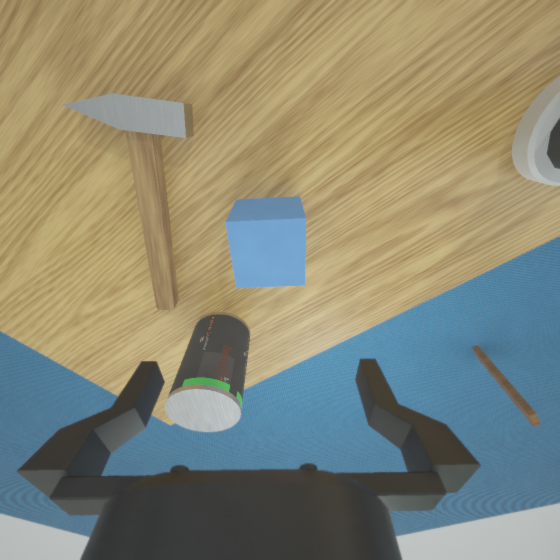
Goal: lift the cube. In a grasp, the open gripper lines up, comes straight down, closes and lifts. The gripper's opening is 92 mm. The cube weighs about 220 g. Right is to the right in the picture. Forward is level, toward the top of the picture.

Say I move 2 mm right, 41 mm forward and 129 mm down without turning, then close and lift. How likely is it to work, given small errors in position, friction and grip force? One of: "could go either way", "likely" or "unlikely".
unlikely

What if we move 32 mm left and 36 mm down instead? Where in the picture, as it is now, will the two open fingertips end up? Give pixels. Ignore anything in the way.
(130, 320) and (287, 318)

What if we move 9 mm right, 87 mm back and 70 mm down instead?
(226, 369) and (331, 367)
